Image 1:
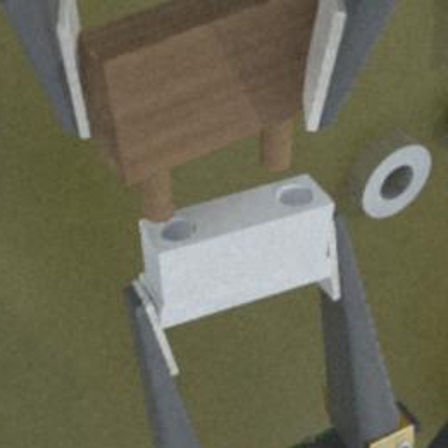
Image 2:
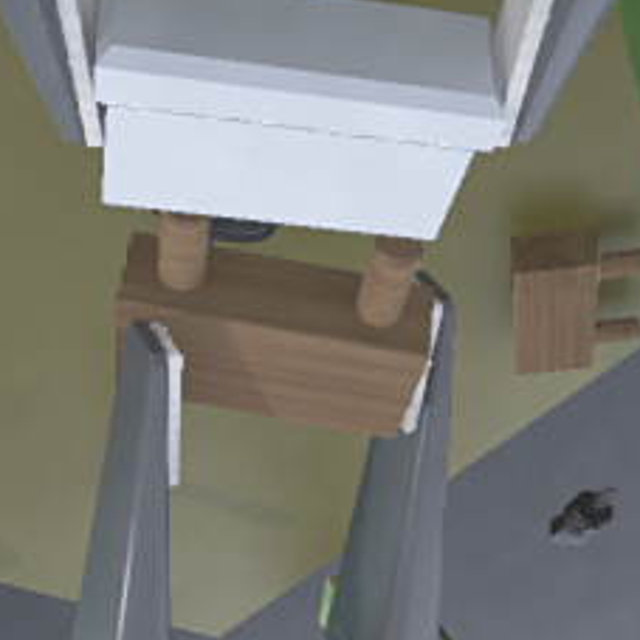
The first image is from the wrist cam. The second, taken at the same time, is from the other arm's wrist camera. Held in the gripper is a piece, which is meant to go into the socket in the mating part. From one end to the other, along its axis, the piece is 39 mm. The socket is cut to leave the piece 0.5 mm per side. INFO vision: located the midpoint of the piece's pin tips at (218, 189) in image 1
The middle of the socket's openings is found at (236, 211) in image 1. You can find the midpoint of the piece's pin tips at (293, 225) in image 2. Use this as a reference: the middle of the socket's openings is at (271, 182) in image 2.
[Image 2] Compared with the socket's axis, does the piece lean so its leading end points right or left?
Left
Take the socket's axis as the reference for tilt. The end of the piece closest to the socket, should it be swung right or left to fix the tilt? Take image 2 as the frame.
It should be swung right.
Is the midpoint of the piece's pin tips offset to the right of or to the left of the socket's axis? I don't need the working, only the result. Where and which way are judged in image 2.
Right
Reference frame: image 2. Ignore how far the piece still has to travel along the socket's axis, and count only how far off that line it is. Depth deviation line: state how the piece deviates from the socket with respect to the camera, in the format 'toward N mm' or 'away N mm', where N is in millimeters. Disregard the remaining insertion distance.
away 1 mm
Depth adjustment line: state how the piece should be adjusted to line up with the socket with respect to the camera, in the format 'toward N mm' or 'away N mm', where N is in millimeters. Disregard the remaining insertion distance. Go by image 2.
toward 1 mm
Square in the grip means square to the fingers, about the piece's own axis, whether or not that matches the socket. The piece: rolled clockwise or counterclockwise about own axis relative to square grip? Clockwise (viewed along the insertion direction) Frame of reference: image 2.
Counterclockwise
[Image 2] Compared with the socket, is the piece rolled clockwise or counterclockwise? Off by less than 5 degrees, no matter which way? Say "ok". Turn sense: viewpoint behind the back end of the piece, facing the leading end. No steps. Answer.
Counterclockwise
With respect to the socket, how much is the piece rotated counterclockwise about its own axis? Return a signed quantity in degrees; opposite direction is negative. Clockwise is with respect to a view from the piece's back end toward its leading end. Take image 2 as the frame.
8
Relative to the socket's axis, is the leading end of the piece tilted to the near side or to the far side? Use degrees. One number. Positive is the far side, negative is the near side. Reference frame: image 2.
-1
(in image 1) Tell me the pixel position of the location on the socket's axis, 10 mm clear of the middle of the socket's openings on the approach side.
(237, 174)
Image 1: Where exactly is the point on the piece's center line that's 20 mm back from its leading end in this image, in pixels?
(213, 106)
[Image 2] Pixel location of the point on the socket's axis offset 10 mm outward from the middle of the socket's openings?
(259, 233)
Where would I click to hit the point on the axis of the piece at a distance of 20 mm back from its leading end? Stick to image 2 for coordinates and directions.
(275, 313)
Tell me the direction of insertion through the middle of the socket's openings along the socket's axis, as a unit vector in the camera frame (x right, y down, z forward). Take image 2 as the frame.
[0.17, -0.41, -0.90]
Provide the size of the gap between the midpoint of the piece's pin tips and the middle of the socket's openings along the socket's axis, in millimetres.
8
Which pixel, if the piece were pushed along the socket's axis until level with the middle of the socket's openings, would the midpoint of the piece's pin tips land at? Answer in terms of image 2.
(304, 186)
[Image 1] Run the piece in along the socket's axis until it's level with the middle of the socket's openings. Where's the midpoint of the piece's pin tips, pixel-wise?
(219, 216)
